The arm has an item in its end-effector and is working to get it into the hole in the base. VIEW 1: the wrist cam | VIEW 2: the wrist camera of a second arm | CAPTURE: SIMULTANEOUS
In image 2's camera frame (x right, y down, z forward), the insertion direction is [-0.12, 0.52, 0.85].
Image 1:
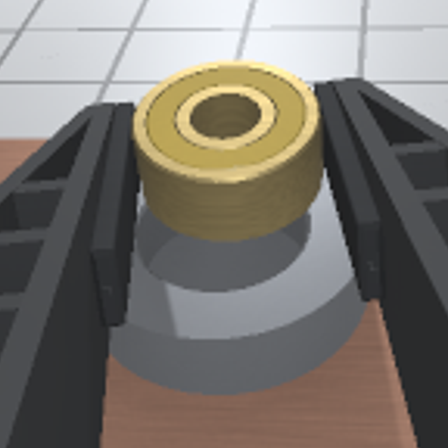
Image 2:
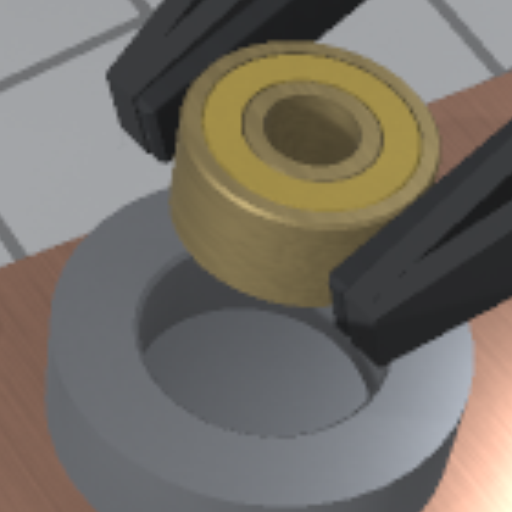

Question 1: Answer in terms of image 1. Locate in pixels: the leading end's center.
(232, 176)

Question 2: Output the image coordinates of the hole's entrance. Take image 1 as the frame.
(221, 226)

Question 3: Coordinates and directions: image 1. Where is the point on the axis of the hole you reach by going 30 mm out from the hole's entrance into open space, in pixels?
(194, 5)

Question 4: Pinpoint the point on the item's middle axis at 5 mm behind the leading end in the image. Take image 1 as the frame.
(228, 140)

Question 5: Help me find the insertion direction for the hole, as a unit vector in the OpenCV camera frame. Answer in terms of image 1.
[0.08, 0.74, 0.67]

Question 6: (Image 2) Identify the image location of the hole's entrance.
(264, 333)

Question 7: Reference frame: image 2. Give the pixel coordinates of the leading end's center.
(295, 211)

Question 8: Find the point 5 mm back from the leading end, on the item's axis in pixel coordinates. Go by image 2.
(305, 163)

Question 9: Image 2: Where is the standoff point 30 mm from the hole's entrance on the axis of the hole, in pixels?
(318, 44)

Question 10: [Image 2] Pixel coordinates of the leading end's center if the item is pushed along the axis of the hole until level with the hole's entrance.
(277, 301)

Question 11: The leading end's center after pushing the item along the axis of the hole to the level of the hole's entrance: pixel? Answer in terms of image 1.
(239, 244)

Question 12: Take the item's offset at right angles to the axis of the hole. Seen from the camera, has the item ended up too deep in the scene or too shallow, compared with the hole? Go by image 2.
Too deep

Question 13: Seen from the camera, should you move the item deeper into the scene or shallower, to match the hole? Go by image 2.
Shallower

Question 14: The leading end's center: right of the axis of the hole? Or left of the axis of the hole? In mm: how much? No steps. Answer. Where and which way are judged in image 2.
Right, 0.6 mm

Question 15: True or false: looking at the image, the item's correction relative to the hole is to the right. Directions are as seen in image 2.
False

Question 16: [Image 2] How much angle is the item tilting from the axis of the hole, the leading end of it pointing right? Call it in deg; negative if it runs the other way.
-1

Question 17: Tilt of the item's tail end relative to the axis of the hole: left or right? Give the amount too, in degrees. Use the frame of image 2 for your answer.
Right, 1°
